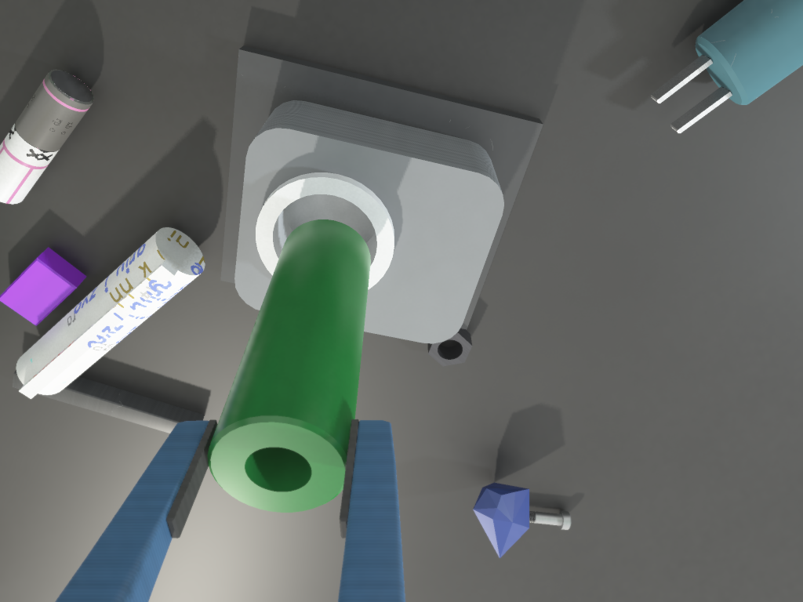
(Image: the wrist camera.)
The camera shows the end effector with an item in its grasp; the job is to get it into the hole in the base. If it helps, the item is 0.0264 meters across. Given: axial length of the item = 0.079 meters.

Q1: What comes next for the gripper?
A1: It's lined up and straight, so push it straight in.
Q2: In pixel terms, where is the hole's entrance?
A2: (325, 242)
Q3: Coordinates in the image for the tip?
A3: (326, 259)
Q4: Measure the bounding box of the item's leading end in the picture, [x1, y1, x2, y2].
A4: [282, 219, 370, 296]
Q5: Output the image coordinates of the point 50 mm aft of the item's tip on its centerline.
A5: (301, 367)
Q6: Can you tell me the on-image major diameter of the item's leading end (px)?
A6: 89 px
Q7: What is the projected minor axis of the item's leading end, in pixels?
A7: 76 px
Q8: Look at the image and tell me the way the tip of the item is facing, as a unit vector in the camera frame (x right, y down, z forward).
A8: [0.01, -0.55, 0.83]
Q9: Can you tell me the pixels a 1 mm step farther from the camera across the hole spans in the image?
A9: 2.9
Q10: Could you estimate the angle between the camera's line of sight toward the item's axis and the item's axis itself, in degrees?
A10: 30°
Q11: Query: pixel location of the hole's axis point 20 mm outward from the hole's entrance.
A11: (316, 276)
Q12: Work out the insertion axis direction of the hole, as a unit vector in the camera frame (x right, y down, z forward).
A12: [0.01, -0.55, 0.83]
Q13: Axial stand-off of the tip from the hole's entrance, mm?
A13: 7 mm
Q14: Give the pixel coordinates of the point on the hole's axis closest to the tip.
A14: (322, 254)
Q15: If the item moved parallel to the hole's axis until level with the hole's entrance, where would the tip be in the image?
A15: (329, 248)
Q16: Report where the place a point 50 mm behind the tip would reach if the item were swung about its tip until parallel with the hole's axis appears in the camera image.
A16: (301, 367)
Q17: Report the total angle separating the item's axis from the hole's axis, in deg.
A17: 0°
